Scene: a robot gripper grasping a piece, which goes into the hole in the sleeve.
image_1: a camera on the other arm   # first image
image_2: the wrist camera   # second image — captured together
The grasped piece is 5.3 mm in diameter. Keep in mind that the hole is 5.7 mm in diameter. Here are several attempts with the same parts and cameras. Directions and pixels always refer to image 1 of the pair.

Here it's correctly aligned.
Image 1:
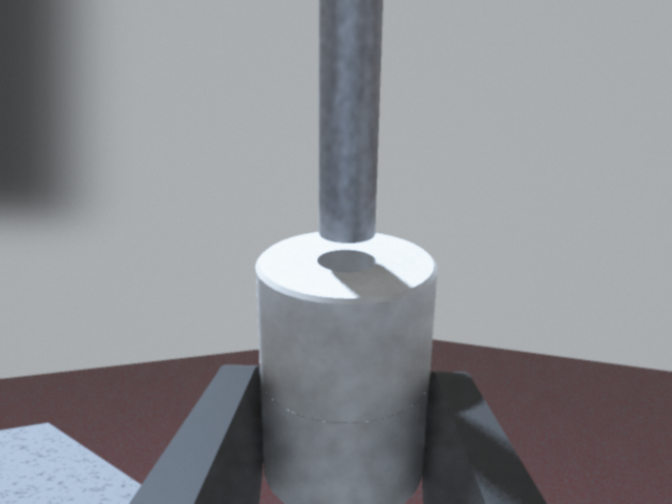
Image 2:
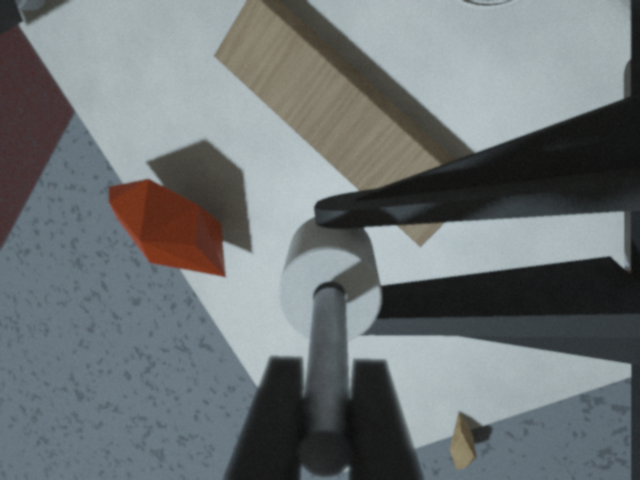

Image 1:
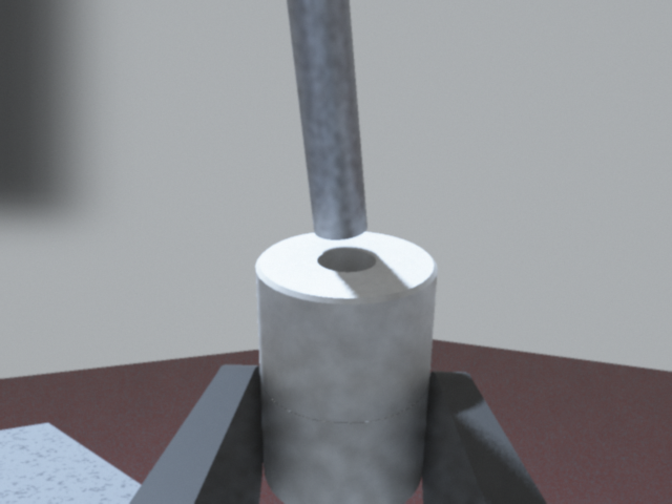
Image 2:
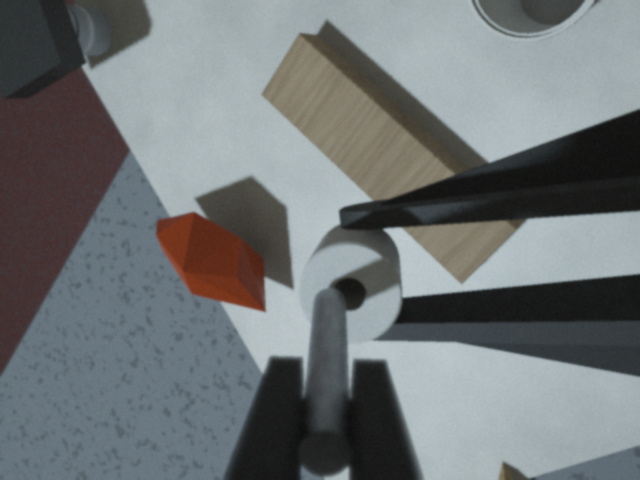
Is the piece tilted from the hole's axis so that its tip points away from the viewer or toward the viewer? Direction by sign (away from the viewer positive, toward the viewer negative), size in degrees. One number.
4

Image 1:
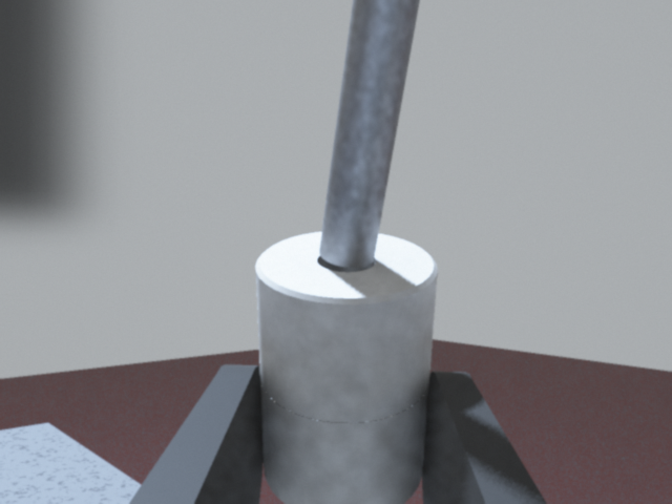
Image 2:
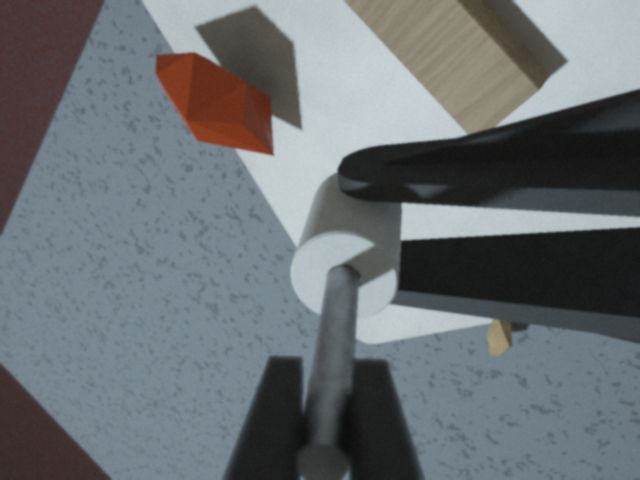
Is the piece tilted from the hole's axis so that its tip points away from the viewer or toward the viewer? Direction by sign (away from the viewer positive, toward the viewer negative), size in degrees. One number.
4
